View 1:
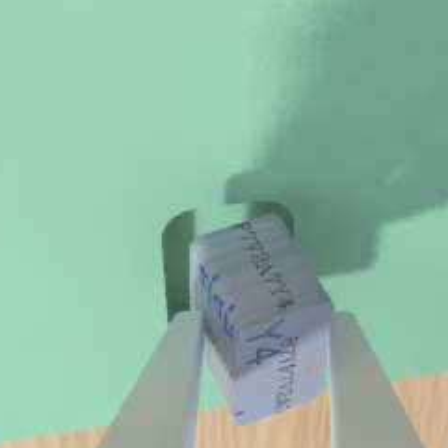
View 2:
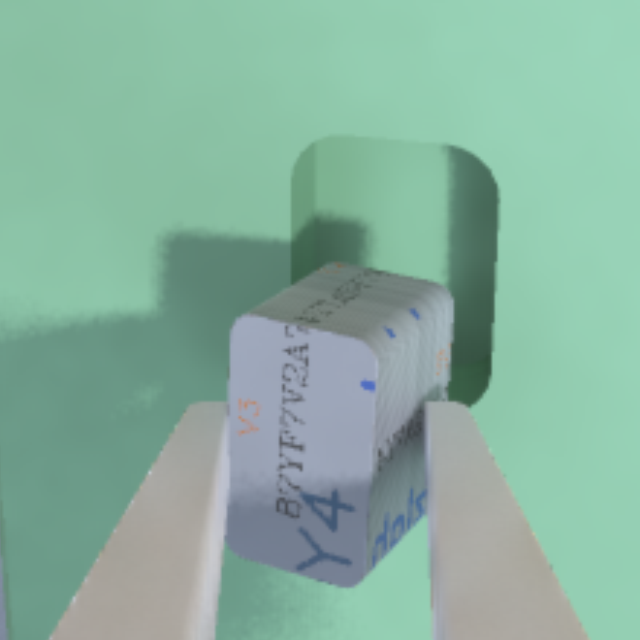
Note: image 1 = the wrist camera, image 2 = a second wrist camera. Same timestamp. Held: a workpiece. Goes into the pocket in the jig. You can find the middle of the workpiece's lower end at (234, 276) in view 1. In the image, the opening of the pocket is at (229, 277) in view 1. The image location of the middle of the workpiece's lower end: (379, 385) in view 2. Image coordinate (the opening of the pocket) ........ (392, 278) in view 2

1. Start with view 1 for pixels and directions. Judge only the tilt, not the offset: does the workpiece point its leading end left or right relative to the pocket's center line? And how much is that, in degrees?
Left, 12 deg
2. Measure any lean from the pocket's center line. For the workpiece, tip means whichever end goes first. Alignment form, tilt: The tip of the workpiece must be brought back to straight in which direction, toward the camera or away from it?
The tip must be brought back 10° away from the camera.
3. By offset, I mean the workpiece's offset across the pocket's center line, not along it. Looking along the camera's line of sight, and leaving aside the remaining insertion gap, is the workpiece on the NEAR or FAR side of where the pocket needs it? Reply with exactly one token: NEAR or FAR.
NEAR
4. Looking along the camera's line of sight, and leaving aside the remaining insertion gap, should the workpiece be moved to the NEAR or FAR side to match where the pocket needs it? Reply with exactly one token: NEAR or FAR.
FAR
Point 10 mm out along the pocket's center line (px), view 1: (238, 314)
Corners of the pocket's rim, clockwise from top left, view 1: (159, 213), (294, 196), (291, 333), (169, 351)
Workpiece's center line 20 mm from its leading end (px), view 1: (282, 364)
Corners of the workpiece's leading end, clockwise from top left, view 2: (320, 257), (456, 285), (439, 513), (308, 477)
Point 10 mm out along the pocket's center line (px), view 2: (374, 317)
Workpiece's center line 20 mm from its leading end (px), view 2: (298, 450)
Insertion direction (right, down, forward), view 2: [0.21, -0.34, 0.92]
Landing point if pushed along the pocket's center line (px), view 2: (395, 345)
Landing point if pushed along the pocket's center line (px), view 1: (225, 241)
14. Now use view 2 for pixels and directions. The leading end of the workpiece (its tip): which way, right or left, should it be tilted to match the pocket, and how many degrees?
Left, 15°
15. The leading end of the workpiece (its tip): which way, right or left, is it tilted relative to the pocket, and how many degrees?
Right, 15°
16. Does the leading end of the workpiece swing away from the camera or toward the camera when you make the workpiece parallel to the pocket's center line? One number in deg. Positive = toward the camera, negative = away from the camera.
+3
